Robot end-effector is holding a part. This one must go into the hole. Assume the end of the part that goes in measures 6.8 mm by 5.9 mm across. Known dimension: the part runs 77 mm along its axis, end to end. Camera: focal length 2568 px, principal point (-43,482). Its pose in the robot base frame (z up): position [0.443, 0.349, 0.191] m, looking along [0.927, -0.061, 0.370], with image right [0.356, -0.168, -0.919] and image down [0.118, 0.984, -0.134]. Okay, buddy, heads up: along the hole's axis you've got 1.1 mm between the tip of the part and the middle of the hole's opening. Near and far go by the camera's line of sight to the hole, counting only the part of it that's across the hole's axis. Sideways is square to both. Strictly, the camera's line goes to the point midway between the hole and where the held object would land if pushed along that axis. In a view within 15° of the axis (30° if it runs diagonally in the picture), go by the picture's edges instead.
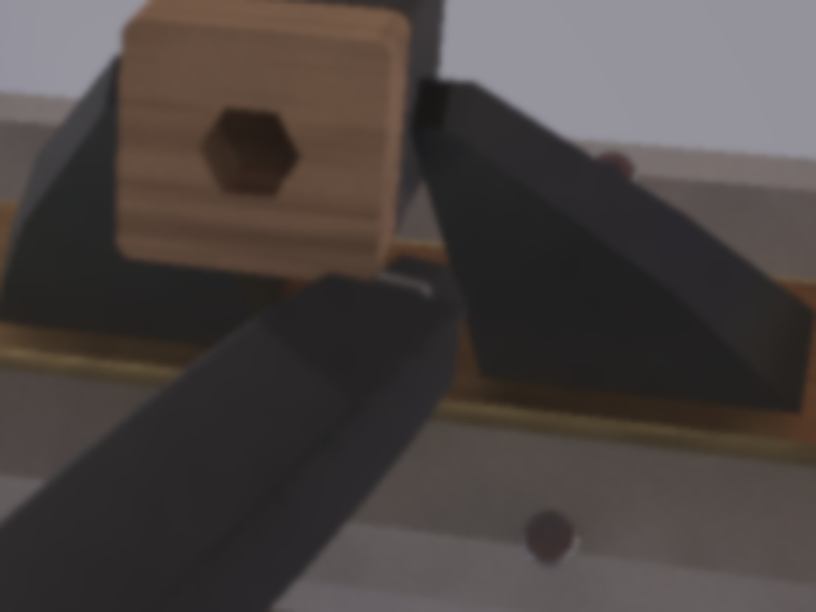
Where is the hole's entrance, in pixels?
(249,152)
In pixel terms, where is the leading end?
(422,296)
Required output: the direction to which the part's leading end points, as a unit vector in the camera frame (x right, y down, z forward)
[0.53, -0.43, 0.73]
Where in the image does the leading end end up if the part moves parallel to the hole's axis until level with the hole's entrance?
(425,290)
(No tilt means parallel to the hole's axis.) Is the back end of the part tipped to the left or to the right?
left
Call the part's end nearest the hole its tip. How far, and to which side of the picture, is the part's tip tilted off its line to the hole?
11.3° to the right
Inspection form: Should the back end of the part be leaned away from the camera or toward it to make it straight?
The back end should be leaned 8.0° toward the camera.
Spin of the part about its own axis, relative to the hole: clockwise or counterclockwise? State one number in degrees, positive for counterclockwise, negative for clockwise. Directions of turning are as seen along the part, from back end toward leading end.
-1.4
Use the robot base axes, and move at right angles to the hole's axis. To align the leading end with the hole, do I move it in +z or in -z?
+z
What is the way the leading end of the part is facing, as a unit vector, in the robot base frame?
[0.81, -0.56, -0.16]
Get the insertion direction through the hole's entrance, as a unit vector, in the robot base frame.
[0.84, -0.54, 0.07]
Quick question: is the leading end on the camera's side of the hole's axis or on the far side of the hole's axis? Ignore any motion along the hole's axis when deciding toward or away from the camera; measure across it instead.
Far side
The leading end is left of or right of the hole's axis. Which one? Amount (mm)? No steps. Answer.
14.8 mm right
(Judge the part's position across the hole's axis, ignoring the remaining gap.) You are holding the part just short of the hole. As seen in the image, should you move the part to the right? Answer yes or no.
No
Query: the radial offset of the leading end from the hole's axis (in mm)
15.1
